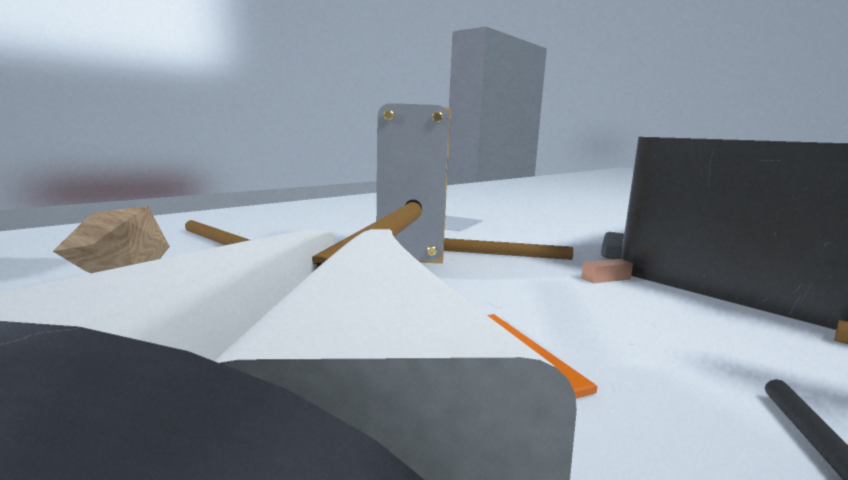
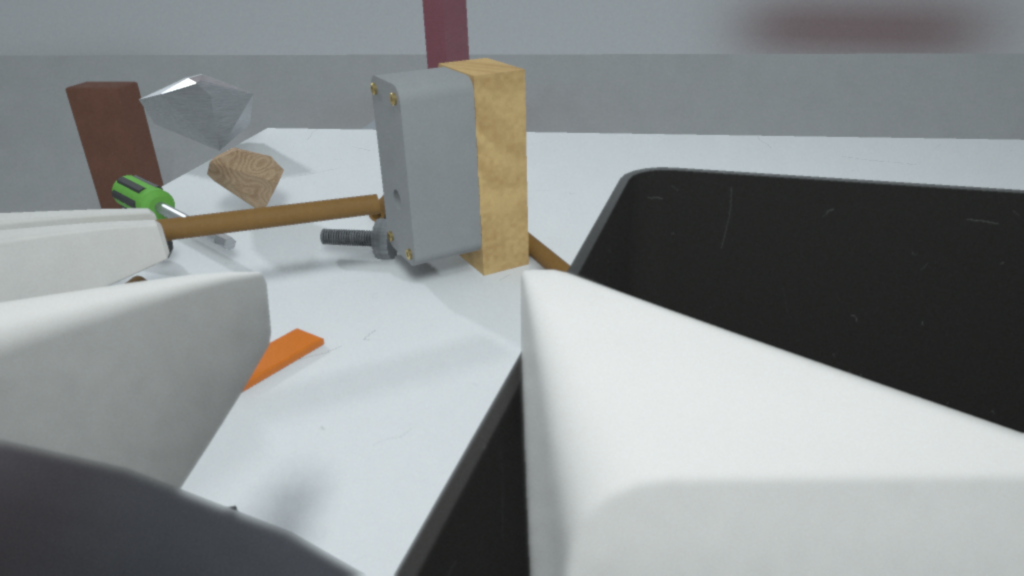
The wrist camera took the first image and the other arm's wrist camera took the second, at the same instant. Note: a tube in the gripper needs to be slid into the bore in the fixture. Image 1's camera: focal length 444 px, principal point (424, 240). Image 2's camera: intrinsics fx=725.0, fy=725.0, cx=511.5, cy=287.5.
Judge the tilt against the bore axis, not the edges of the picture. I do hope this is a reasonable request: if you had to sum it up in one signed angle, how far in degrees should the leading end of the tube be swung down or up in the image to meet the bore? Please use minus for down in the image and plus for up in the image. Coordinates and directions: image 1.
+2°
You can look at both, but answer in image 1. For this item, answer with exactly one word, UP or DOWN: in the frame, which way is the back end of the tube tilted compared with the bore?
UP
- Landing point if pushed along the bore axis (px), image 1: (414, 208)
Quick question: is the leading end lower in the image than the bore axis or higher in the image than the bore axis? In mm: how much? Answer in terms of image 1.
0.0 mm
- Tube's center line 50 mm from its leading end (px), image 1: (386, 228)
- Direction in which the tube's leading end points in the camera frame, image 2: [0.93, -0.16, 0.33]
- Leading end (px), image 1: (412, 211)
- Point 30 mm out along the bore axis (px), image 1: (407, 219)
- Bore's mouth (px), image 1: (413, 208)
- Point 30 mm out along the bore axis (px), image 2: (328, 213)
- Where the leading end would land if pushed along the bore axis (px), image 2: (397, 199)
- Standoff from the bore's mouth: 9.0 mm
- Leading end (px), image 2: (377, 203)
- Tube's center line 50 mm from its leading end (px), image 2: (253, 219)
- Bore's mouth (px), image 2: (397, 199)
